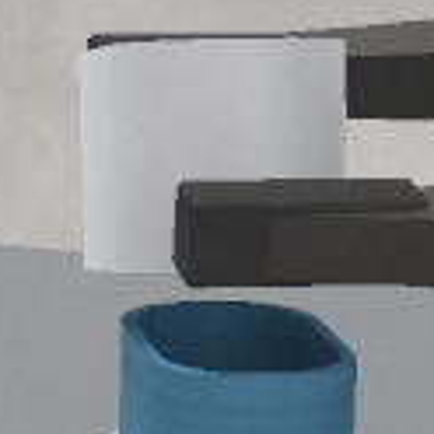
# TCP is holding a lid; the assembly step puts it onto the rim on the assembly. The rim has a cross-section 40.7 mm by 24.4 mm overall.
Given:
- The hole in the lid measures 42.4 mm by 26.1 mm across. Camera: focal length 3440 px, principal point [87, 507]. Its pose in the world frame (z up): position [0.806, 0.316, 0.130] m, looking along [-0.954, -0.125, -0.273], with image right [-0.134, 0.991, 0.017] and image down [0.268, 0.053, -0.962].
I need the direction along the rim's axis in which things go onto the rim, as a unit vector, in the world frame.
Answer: [0.00, 0.00, -1.00]

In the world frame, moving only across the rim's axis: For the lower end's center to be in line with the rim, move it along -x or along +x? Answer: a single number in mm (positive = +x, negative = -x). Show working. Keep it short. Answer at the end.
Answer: Move right ≈ 3.0 mm, along [-0.09, 1.00, 0.00]
Move farther from the camera ≈ -10.4 mm, along [-1.00, -0.09, 0.00]
x: 3.0 × -0.09 + -10.4 × -1.0 = 10.1 mm
Answer: 10.1

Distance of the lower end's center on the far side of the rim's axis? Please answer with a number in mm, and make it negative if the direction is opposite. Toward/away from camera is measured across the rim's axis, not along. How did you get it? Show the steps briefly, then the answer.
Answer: Lower end at [213, 270], rim at [236, 337]
Gap along the axis ≈ 5.9 mm
Pushed straight on, it lands at [211, 317]
Its miss has a component of 19.2 px farther from the camera
Scale that way ≈ 1.84 px/mm
Offset = 19.2 / 1.84 = 10.4 mm
Answer: 10.4

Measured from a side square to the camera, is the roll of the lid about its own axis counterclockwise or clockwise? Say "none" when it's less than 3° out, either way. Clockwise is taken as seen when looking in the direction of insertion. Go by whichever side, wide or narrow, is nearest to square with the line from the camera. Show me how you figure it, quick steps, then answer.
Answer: Across its lower end, its midline runs from [99, 273] to [325, 267]
Square to the camera, that would run from [97, 273] to [329, 267]
So it's rolled about 12° counterclockwise
Answer: Counterclockwise

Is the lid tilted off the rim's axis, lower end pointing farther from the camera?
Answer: No

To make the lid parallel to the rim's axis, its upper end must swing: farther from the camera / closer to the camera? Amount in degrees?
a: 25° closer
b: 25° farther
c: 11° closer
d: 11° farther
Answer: c

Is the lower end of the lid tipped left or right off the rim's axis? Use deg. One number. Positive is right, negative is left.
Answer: 3
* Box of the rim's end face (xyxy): [121, 300, 355, 378]
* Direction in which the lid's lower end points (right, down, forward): [0.02, 1.00, 0.09]
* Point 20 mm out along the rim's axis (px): [241, 171]
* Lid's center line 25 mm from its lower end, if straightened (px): [218, 64]
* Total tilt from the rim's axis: 11°
